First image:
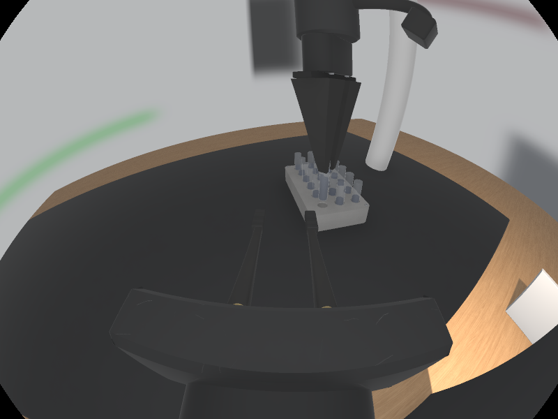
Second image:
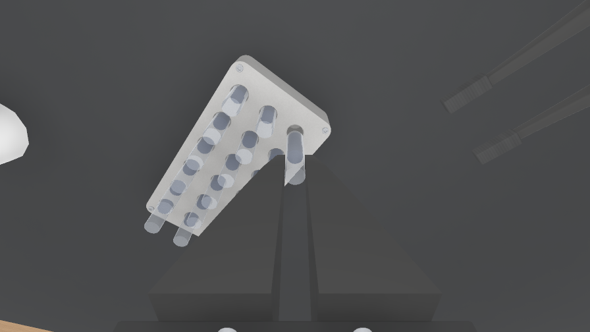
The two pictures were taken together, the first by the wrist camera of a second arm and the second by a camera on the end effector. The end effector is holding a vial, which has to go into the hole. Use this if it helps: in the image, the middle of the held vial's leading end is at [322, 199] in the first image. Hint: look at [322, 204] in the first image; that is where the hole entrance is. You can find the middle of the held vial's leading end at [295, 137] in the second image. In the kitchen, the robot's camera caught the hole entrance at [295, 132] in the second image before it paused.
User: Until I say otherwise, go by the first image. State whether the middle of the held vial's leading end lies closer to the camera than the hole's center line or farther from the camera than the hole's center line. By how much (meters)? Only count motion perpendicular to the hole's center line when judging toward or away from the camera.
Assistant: 0.0000 m
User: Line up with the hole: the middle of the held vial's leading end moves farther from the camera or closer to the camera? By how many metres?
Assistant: 0.0000 m
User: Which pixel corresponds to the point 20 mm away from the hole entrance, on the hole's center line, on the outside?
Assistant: [323, 191]
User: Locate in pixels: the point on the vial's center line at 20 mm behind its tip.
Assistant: [323, 185]
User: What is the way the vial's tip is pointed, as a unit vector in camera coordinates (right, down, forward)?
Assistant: [0.05, 0.81, 0.58]
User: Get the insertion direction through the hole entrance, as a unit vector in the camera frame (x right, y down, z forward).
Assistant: [0.05, 0.81, 0.58]
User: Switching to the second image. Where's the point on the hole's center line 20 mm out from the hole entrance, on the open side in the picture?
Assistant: [295, 144]
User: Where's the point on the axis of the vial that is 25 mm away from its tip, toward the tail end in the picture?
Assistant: [295, 153]
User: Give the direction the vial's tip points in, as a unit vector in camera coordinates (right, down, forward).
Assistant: [0.00, -0.50, 0.86]
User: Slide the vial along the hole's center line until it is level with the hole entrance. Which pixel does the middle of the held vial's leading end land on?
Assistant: [295, 132]
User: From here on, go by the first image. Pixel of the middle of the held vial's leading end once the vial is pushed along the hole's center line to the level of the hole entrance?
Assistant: [322, 204]
